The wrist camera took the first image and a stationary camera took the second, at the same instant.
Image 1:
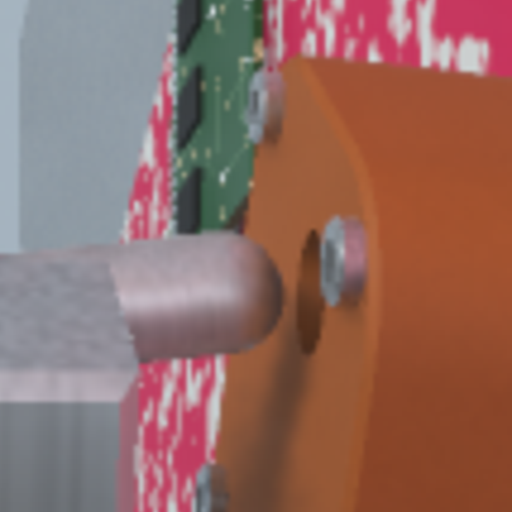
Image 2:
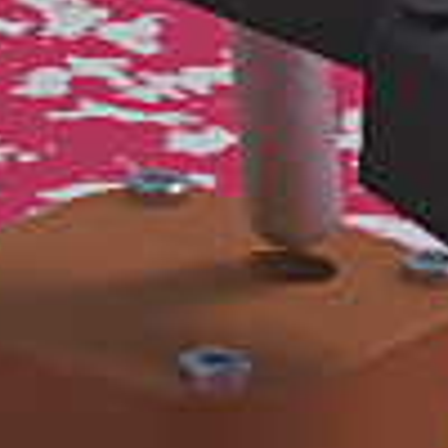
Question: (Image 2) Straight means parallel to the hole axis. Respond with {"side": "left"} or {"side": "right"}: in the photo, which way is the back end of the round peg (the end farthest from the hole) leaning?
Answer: {"side": "left"}
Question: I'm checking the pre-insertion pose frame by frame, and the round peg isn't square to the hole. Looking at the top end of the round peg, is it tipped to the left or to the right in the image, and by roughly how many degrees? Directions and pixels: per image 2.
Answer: To the left, about 8.3°
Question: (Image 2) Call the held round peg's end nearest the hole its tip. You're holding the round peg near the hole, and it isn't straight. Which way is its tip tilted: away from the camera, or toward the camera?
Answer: away
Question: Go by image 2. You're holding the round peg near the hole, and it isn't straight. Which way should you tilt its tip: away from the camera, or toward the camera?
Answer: toward
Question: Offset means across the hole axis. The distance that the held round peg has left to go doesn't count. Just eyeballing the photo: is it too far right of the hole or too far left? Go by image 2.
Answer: It's too far right.
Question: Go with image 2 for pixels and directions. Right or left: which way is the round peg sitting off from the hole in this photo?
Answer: right
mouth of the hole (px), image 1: (310, 293)
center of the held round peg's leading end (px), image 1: (282, 286)
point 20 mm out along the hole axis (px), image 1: (13, 259)
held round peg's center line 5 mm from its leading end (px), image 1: (207, 294)
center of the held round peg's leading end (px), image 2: (297, 243)
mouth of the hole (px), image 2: (288, 267)
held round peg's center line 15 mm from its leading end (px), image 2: (282, 81)
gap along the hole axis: 2.0 mm
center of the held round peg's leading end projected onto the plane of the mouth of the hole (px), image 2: (295, 267)
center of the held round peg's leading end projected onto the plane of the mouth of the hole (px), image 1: (313, 289)
